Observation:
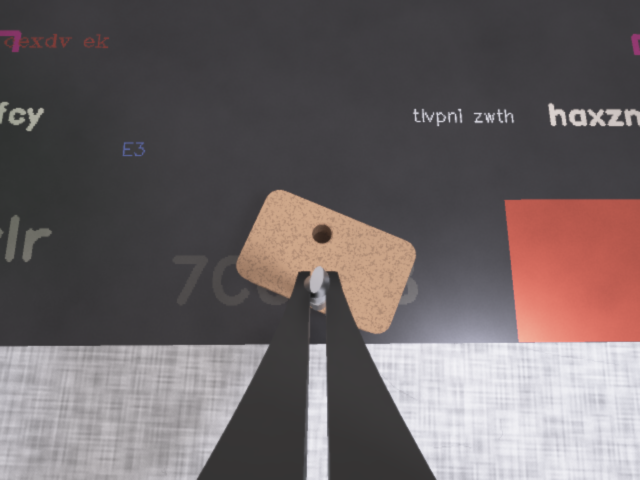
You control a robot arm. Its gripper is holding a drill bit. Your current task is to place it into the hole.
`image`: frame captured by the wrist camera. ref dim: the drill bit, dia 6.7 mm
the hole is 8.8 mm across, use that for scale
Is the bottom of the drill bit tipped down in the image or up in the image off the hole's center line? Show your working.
Bottom at (318, 302)
50 mm back along its center line: (317, 288)
If it were straight, that would be at (319, 295)
The difference has a component of 7.4 px up in the image
At about 3.51 px/mm, that's 7.4 / 3.51 = 2.1 mm
Its upper end leans asin(2.1 / 50) = 2° that way, so its bottom points down in the image
So: Down

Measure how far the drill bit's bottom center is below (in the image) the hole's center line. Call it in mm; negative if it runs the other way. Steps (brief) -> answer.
Bottom at (318, 302), hole at (322, 233)
Gap along the axis ≈ 7.2 mm
Pushed straight in, it lands at (317, 303)
Its miss has a component of 69.5 px down in the image
Scale that way ≈ 2.28 px/mm
Offset = 69.5 / 2.28 = 30.5 mm
So: 30.5
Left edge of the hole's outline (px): (312, 233)
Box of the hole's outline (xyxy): [312, 224, 331, 243]
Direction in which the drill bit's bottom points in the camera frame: [0.00, 0.24, 0.97]
